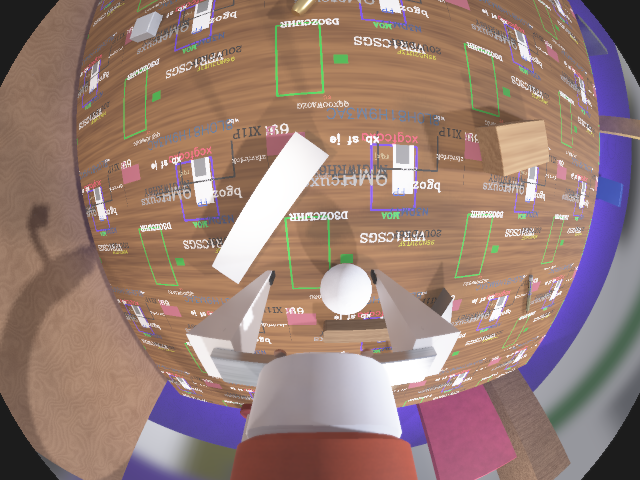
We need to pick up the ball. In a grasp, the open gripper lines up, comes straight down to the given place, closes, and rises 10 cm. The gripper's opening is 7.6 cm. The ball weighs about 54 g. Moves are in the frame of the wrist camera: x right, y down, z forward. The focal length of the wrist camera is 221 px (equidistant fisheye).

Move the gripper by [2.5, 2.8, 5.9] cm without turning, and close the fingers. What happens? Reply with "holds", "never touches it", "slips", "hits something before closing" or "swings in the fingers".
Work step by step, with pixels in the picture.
Open fingertips: [310, 290] and [380, 289]
Their height above the table: 3.0 cm
Way in: clear.
The fingers overlap it by 2.5 cm from their tips.
Width at the pads: 5.4 cm
Once gripped, the pads press on it about 10° from head-on.
Weight: about 54 g
Center of mass: [345, 289], 0.1 cm horizontally from the middle of where it's gripped
The pads can hold that.
Answer: holds

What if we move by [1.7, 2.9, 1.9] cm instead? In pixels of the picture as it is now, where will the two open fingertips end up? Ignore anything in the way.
[299, 302] and [382, 300]

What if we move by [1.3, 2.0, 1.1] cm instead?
[293, 294] and [381, 292]

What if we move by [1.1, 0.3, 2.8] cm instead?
[293, 271] and [375, 270]

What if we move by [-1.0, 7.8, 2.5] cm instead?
[273, 345] and [350, 346]

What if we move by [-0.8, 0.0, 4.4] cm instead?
[275, 266] and [352, 265]

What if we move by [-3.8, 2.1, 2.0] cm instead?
[240, 291] and [322, 293]

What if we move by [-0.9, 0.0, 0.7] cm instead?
[266, 271] and [357, 271]
